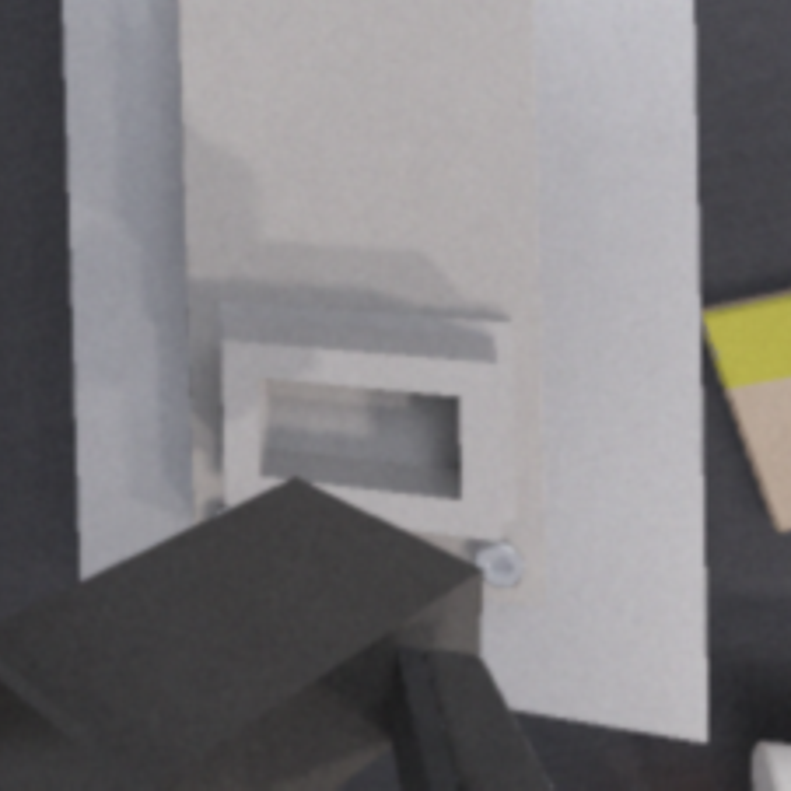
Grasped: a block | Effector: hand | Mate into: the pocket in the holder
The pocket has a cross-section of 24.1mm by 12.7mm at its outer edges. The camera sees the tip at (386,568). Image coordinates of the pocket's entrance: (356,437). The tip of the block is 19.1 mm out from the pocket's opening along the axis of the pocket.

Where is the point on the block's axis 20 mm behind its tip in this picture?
(267,640)
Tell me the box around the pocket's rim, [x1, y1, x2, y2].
[256, 377, 462, 501]
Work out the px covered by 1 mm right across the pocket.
8.6
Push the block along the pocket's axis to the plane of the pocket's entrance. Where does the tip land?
(392,491)
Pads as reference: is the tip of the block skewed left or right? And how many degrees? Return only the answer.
41 deg right
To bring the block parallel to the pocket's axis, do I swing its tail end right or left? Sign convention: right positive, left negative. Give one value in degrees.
31
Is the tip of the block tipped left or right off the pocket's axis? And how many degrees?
31 deg right
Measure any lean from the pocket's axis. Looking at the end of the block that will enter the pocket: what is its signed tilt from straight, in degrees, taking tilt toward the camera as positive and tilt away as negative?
6°
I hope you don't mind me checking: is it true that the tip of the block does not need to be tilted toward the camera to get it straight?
Yes
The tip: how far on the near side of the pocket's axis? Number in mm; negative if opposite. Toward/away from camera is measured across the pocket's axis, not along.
-5.6
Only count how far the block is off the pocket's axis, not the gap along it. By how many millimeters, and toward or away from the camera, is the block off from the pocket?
5.6 mm away from the camera.
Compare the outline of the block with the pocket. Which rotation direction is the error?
Clockwise
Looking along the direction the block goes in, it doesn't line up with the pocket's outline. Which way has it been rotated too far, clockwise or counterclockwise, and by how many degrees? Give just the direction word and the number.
clockwise 4
